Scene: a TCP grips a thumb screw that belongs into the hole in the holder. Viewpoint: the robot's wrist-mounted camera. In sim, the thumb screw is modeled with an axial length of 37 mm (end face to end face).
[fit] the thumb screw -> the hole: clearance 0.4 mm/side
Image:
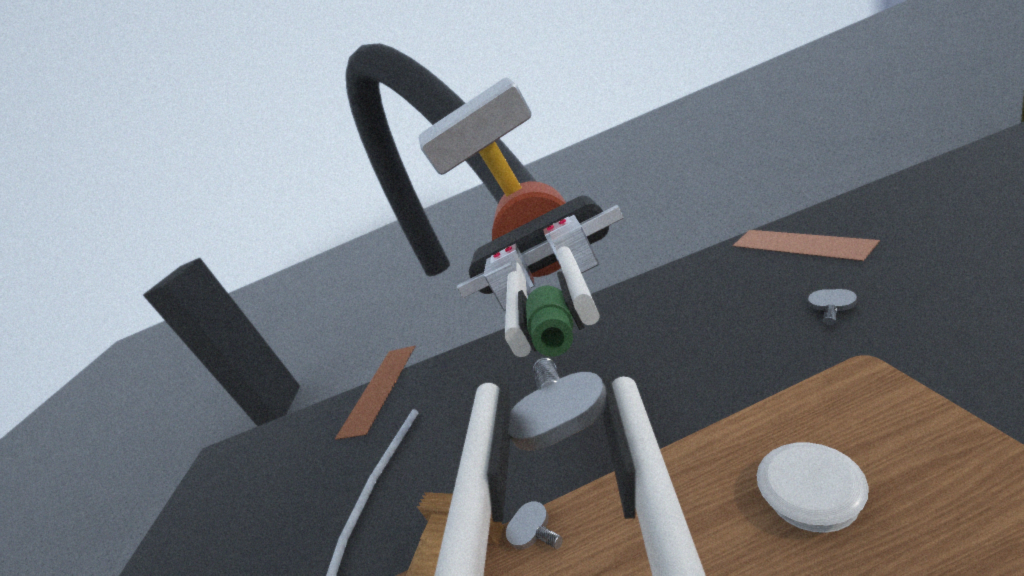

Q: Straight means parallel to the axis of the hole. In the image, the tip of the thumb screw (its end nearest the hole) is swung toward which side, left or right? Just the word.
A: left

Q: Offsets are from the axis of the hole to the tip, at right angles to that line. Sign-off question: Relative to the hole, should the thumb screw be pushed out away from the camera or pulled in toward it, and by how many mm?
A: In toward the camera, 2.4 mm

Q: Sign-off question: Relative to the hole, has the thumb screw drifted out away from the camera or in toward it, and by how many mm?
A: Out away from the camera, 2.4 mm

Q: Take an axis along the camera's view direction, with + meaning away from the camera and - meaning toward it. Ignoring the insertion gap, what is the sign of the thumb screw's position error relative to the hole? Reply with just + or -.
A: +

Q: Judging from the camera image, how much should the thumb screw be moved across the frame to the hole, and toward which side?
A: 4.5 mm toward the right

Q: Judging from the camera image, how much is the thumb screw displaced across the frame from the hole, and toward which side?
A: 4.5 mm toward the left

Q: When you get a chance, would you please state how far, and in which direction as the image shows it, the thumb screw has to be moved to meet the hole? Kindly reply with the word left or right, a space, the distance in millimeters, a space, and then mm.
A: right 4.5 mm
